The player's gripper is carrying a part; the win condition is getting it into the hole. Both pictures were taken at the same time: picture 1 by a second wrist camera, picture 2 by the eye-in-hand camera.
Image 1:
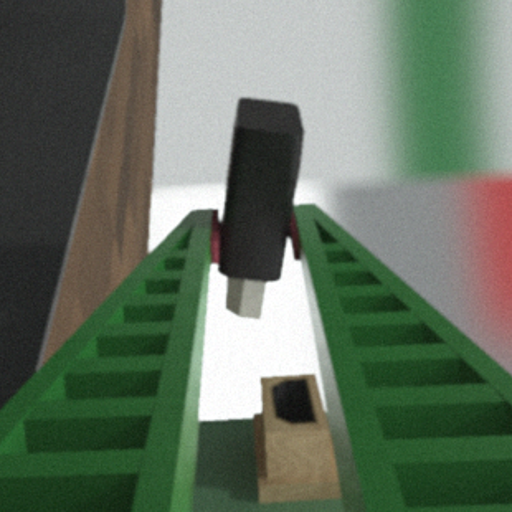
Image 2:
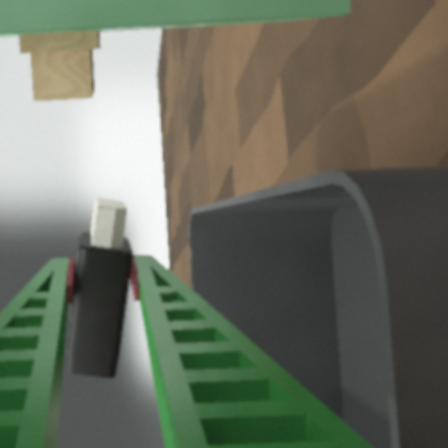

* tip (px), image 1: [242, 297]
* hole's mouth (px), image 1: [292, 400]
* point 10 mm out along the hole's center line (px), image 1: [290, 360]
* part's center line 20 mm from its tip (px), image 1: [255, 213]
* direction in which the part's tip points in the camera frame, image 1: [-0.12, 0.94, 0.32]
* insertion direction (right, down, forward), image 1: [0.05, 0.98, 0.19]
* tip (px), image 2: [111, 203]
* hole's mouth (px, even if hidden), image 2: [66, 95]
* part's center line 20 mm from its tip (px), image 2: [101, 280]
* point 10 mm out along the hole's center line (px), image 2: [68, 135]
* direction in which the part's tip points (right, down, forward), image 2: [0.13, -0.99, -0.11]
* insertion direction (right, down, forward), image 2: [-0.05, -0.97, -0.24]
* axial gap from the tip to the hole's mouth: 27.1 mm
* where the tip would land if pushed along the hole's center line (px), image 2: [106, 94]
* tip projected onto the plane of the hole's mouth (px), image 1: [248, 411]
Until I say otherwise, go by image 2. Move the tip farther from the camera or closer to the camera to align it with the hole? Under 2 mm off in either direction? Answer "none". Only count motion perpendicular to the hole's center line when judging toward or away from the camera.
farther
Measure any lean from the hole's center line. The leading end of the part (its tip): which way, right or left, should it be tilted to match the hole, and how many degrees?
Left, 10°
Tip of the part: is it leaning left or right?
Right.
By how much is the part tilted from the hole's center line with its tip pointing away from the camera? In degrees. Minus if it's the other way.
8
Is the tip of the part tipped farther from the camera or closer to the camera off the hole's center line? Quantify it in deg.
8° farther
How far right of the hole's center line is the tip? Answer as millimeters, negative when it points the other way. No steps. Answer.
9.7
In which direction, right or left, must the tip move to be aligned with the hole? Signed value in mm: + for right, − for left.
-9.7
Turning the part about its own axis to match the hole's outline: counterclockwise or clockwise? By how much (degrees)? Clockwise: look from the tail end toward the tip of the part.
2° counterclockwise
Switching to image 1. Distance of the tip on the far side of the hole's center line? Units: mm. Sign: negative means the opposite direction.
-3.5
